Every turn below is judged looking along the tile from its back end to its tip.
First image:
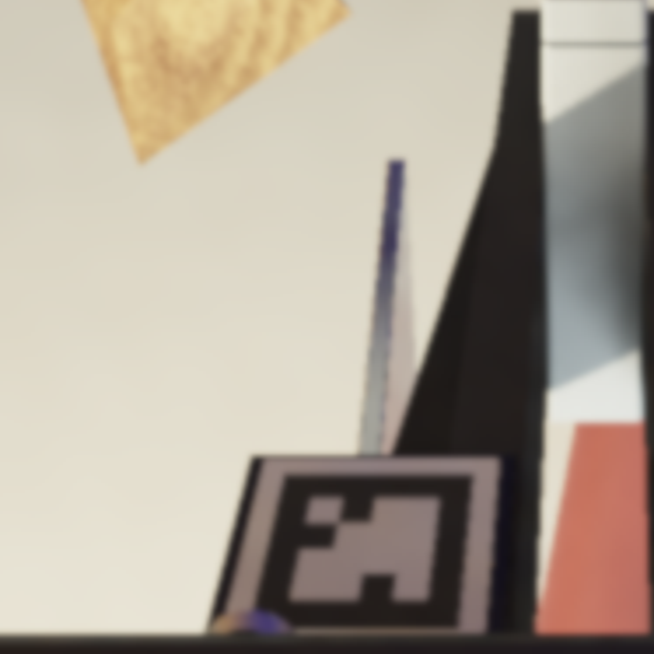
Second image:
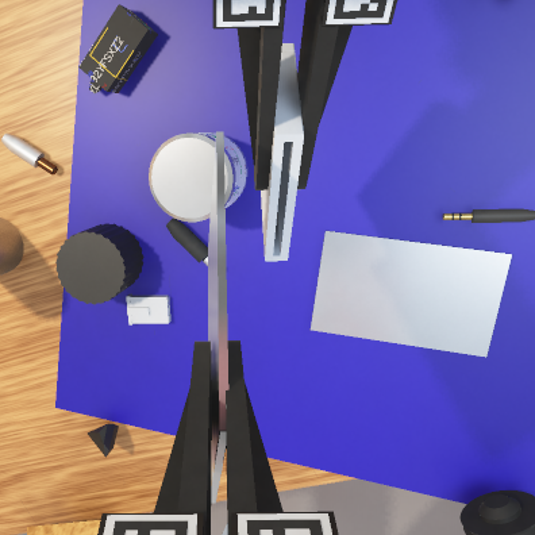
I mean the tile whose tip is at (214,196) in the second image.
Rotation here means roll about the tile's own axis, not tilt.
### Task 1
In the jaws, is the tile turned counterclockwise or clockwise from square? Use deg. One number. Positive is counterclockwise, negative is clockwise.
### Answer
-4
